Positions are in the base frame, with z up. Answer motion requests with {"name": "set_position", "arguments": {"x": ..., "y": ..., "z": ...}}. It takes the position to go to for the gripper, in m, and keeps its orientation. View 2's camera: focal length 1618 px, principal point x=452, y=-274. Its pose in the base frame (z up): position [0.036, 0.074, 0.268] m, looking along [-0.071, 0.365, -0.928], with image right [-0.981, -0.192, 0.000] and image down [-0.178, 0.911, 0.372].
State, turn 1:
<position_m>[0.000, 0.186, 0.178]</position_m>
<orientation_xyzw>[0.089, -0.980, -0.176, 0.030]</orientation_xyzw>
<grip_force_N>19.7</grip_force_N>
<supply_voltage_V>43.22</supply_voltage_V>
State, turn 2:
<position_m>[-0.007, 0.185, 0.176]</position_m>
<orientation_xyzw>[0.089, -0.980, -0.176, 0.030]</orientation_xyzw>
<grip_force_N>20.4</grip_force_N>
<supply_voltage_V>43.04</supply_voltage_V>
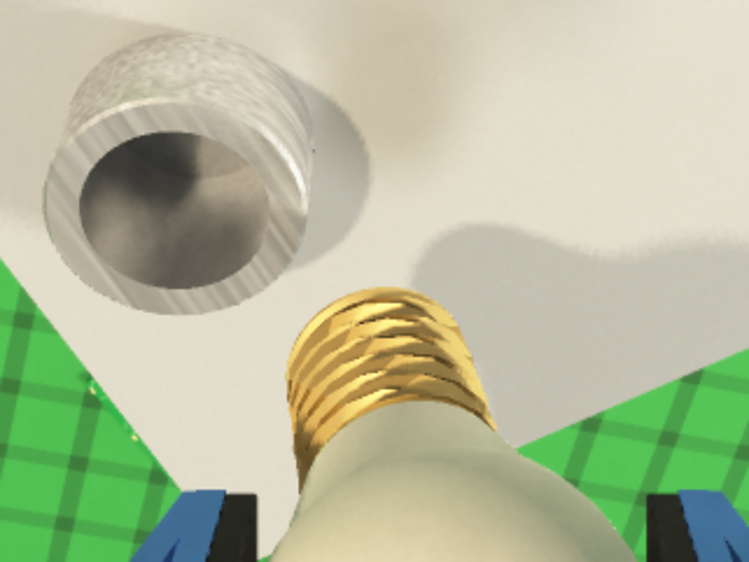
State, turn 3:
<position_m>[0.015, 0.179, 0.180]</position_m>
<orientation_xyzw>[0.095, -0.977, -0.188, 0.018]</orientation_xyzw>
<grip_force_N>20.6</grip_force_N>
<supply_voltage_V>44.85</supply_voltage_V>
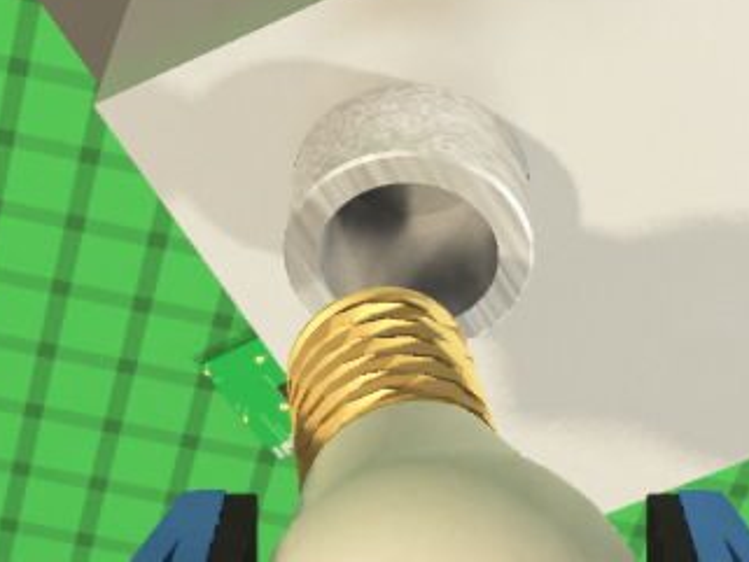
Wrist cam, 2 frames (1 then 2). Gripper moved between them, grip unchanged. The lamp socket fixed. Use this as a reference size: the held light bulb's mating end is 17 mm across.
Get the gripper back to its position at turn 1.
{"name": "set_position", "arguments": {"x": 0.000, "y": 0.186, "z": 0.178}}

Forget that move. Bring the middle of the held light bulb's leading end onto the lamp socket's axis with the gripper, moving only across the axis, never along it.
{"name": "set_position", "arguments": {"x": 0.013, "y": 0.177, "z": 0.180}}
